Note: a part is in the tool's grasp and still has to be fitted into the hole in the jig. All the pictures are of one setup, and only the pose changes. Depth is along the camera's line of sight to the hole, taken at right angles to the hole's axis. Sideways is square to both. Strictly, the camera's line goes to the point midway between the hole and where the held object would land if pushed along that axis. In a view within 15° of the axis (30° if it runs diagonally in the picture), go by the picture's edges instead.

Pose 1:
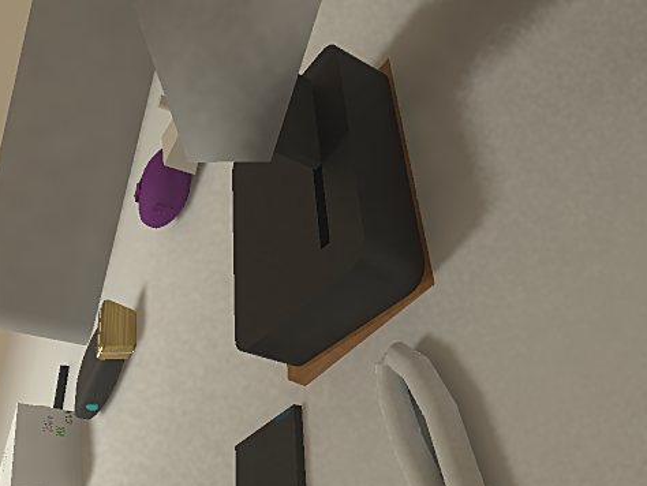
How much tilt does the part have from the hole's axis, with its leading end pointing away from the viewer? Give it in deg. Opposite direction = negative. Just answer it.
0.8
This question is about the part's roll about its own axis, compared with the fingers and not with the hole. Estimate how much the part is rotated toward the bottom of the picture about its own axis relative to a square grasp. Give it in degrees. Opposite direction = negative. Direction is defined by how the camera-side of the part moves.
0.0
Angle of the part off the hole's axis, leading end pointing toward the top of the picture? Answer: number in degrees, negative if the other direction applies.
0.5
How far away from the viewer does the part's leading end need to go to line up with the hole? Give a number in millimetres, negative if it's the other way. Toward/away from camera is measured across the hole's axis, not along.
-14
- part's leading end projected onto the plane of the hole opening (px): [315, 124]
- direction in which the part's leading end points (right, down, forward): [0.85, 0.24, 0.47]

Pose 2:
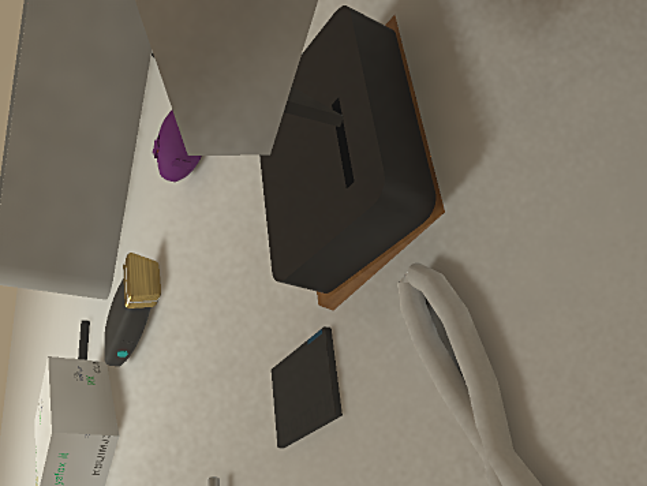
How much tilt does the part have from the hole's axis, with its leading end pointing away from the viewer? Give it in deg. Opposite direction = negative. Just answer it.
3.5
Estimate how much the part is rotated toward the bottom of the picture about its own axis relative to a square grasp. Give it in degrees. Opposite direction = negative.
-30.2
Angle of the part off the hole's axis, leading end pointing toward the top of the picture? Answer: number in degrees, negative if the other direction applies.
5.5
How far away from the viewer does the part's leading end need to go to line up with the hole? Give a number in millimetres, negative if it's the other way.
4
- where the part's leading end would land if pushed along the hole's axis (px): [360, 123]
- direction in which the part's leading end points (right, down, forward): [0.87, 0.06, 0.49]

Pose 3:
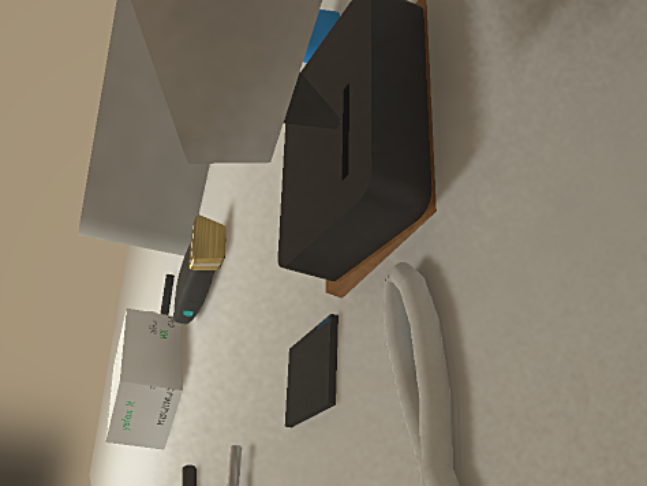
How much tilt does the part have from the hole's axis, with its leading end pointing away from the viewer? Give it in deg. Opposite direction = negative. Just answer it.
9.6
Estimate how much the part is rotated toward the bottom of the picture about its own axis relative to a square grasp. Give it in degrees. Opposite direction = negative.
-17.6
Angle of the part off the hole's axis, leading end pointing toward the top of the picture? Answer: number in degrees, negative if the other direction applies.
10.4
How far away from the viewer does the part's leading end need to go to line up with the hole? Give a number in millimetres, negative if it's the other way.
5
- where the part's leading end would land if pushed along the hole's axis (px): [361, 112]
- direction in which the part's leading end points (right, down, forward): [0.91, -0.03, 0.40]
